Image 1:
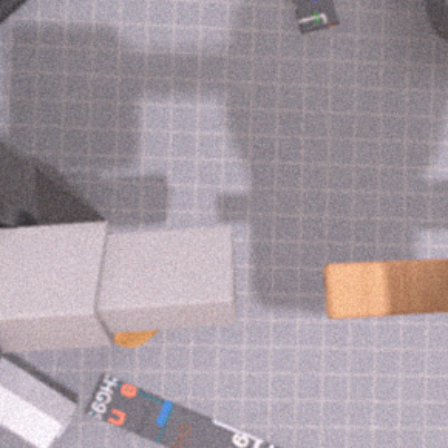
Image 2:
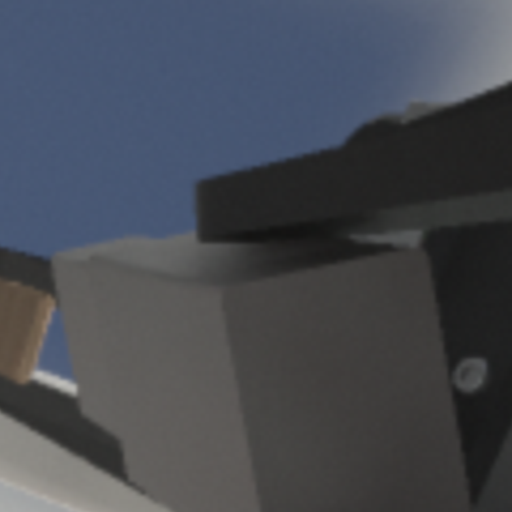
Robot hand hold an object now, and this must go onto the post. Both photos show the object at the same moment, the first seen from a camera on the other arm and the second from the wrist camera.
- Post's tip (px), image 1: [325, 291]
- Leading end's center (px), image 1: [234, 274]
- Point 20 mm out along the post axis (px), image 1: [219, 296]
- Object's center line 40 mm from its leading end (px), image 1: [19, 289]
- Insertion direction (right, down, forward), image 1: [0.99, -0.04, 0.14]
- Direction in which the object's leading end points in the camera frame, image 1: [1.00, -0.07, -0.01]
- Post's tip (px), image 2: [34, 338]
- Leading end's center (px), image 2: [109, 326]
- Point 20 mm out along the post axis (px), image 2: [107, 369]
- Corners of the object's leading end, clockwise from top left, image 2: [48, 254], [138, 234], [170, 397], [81, 416]
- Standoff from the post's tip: 17.1 mm
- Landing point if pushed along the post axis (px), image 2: [46, 304]
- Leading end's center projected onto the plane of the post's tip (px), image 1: [324, 269]
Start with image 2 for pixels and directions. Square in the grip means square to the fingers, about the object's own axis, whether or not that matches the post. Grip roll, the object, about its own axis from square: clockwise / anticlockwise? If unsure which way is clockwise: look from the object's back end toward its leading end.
Anticlockwise
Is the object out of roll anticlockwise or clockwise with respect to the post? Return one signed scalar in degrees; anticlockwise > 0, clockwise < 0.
+27.7
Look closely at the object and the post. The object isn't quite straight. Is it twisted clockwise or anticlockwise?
anticlockwise
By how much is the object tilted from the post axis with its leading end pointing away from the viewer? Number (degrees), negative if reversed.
+8.7
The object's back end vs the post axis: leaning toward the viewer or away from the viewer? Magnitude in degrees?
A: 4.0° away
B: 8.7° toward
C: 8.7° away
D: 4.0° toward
B
